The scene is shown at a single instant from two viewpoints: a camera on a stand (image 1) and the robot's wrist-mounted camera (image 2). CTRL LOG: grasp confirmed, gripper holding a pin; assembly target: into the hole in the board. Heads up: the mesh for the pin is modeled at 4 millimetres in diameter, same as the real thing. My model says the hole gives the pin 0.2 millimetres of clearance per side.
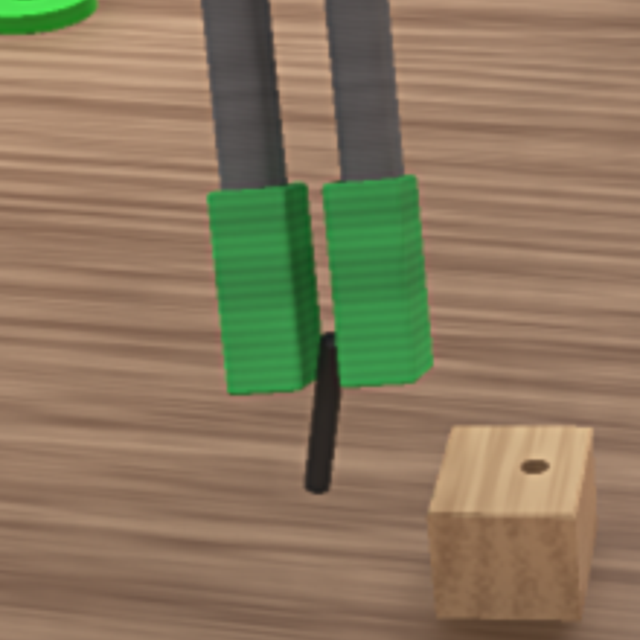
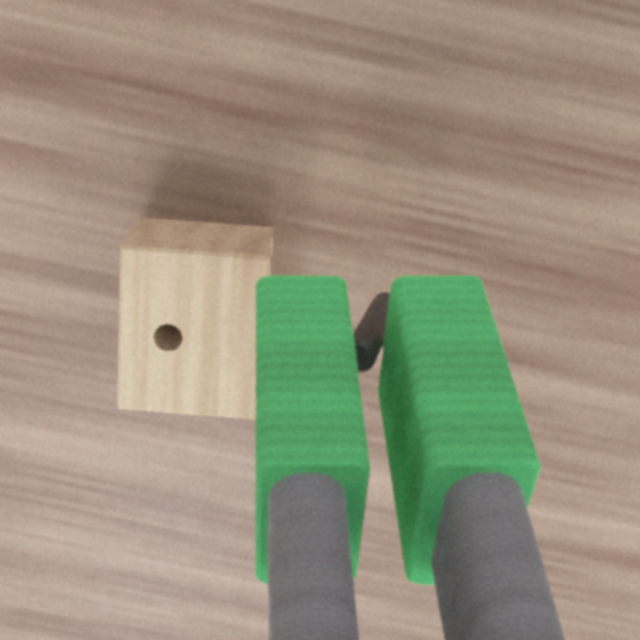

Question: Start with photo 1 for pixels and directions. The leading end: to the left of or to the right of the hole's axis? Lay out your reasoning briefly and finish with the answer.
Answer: Leading end at (316, 488), hole at (534, 466)
Gap along the axis ≈ 0.5 mm
Pushed straight in, it lands at (316, 491)
Its miss has a component of 219.1 px left
Scale that way ≈ 6.63 px/mm
Offset = 219.1 / 6.63 = 33.0 mm
Answer: left
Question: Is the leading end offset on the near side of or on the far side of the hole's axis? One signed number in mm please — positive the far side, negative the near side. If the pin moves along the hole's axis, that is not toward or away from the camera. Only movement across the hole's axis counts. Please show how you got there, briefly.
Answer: Photo 1: leading end at (316, 488), hole at (534, 466)
Photo 2: leading end at (385, 304), hole at (168, 337)
Let g be the gap along the axis, d the offset away from photo 1's camera, and s the offset to the right in photo 1
s ≈ -33.0 mm
In photo 1 it looks -1.2 mm out along the axis: 0.86 g + 0.51 d + 0.03 s = -1.2
In photo 2 it looks -16.3 mm out along the axis: 0.38 g + 0.8 d + 0.46 s = -16.3
Solving: g = 0.8 mm, d = -1.8 mm
Answer: -1.8
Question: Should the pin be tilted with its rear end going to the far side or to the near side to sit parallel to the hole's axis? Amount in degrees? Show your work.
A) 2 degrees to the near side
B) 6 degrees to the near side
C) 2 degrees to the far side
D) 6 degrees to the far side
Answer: If it were straight, the pin would be seen about 59° from end-on
It's seen about 53° from end-on
Its rear end leans 59 - 53 = 6° to the near side, so its leading end points to the far side
Answer: D
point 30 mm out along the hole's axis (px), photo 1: (522, 289)
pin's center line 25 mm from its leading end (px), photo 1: (332, 351)
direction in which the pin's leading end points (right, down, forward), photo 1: [-0.17, 0.77, 0.61]
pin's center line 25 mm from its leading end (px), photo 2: (361, 351)
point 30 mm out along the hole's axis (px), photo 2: (132, 426)
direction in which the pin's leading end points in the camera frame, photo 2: [0.26, -0.21, 0.94]
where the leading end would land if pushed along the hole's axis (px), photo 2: (385, 303)
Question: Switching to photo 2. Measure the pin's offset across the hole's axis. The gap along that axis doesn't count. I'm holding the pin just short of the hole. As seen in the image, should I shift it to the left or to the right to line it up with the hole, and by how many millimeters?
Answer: To the left, 32.1 mm
